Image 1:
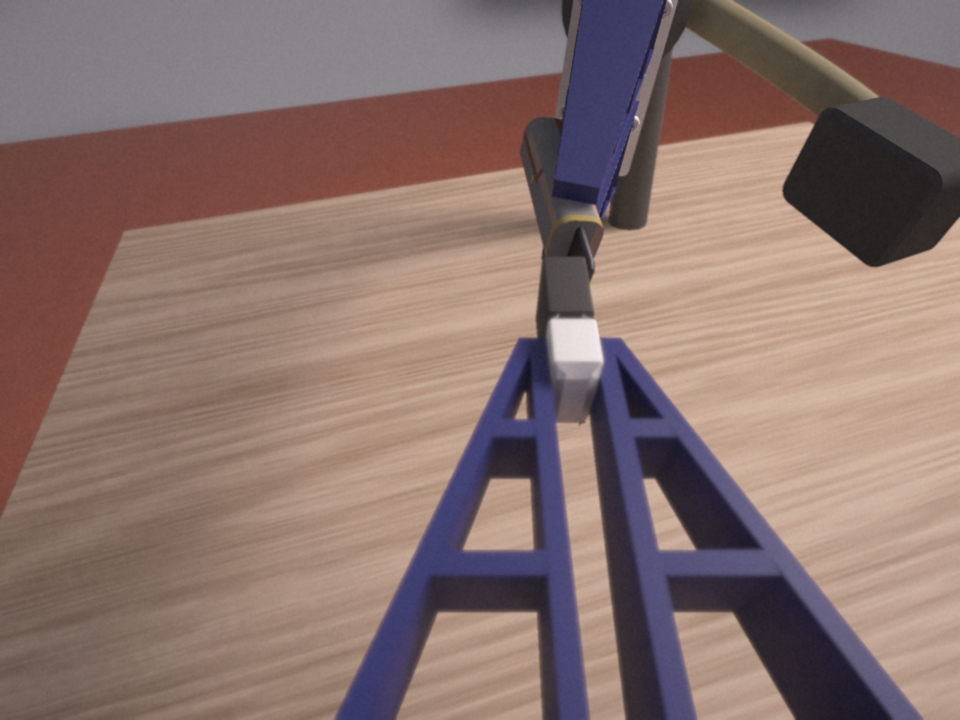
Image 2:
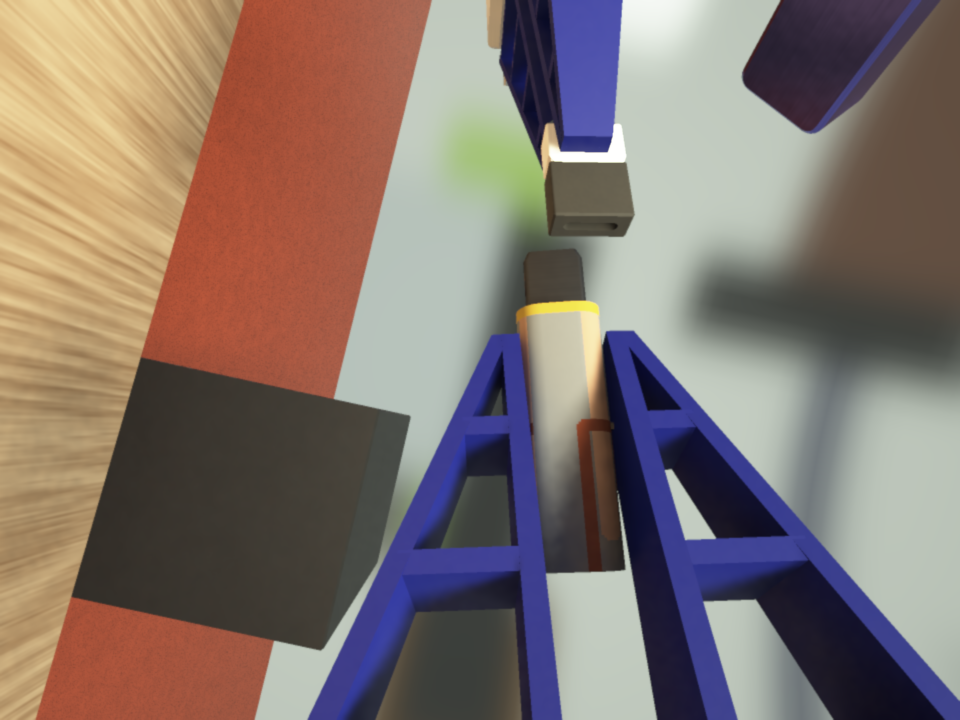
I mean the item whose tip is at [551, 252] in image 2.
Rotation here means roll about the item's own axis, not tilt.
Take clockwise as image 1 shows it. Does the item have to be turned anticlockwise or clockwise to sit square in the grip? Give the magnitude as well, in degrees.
anticlockwise, 6 deg
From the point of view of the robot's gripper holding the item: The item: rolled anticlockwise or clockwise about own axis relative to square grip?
anticlockwise
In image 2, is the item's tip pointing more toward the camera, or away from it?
away
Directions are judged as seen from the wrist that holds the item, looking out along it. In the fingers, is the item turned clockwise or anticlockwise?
anticlockwise
